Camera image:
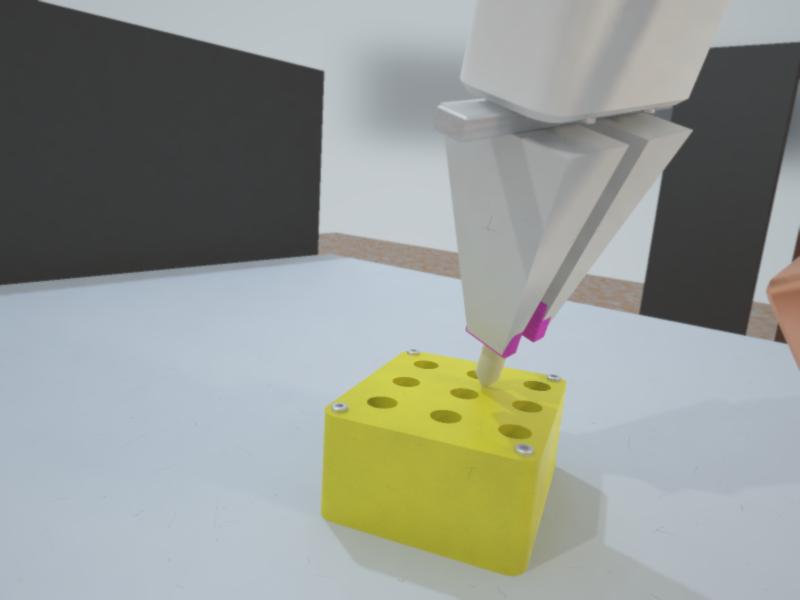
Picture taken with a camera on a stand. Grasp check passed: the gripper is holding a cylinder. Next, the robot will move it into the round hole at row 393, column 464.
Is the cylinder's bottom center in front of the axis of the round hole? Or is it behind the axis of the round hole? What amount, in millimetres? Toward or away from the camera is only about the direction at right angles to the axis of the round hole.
behind, 10.5 mm
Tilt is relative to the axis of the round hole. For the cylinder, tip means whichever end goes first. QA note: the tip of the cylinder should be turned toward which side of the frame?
Right
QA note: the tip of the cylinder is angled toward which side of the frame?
Left
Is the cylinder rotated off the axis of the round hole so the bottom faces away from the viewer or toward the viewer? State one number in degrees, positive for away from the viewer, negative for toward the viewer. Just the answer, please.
20
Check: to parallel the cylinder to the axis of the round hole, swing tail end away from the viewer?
yes
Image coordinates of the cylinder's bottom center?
[484, 384]
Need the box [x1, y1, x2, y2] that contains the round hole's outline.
[450, 388, 479, 399]
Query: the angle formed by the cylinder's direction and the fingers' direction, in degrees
0°
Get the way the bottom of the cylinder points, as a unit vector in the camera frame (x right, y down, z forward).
[-0.16, 0.82, 0.56]
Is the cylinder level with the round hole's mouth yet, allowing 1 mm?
yes
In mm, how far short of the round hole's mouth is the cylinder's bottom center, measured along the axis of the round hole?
0.7 mm
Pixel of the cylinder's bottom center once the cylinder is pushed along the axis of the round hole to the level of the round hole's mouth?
[484, 386]
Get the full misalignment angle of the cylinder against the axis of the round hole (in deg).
22°
